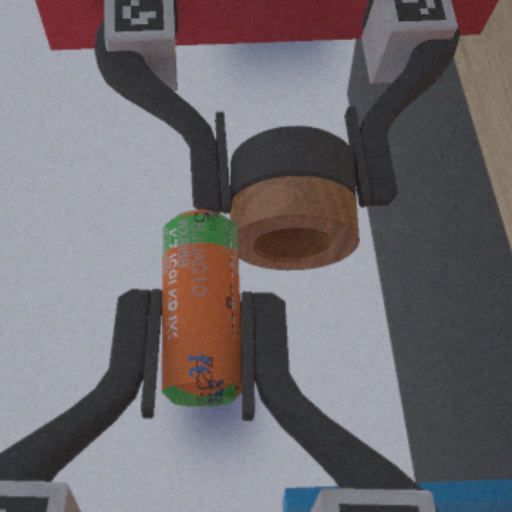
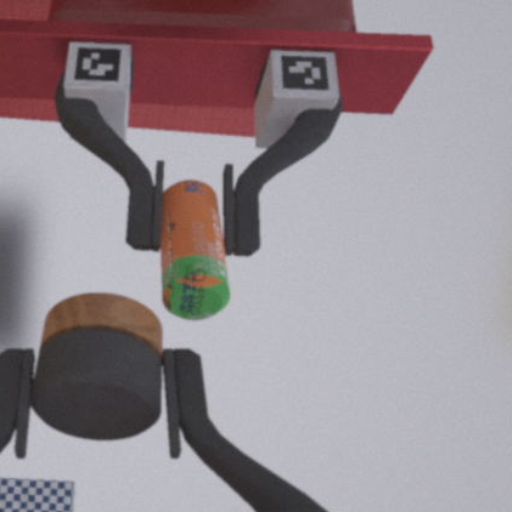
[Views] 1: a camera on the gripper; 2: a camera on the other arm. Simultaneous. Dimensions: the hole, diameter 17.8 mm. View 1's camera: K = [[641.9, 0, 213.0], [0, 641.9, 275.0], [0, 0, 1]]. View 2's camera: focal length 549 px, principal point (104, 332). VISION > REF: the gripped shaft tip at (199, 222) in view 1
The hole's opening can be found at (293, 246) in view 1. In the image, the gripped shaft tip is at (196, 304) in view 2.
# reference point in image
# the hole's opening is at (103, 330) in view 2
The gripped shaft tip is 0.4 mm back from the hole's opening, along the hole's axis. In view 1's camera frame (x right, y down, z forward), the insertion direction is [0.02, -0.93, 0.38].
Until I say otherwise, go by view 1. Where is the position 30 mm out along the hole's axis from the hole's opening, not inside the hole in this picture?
(297, 372)

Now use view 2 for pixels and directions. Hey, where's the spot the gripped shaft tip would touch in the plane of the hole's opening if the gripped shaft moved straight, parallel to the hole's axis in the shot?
(196, 306)

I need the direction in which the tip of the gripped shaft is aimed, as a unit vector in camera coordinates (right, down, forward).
[-0.04, 0.79, -0.61]

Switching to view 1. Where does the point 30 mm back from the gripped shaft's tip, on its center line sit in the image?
(202, 358)

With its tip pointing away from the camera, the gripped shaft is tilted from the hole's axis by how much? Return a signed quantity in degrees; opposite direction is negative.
-1

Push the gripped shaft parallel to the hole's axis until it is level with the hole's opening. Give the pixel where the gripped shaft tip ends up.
(200, 220)

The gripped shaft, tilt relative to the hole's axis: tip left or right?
Left

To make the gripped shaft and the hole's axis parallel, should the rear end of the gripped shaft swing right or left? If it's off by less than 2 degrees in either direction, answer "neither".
Left

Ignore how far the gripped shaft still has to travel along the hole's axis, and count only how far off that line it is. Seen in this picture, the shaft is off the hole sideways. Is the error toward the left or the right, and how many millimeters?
Toward the left, 21 mm

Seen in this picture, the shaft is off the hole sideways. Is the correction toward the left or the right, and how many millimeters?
Toward the right, 21 mm

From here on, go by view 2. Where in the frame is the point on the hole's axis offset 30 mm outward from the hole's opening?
(112, 247)

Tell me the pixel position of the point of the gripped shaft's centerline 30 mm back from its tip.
(189, 219)

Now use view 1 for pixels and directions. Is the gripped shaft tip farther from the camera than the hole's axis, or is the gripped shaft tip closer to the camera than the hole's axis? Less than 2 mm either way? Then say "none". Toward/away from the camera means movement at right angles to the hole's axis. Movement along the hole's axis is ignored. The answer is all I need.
Closer

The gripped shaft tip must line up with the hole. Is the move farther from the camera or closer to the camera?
Farther
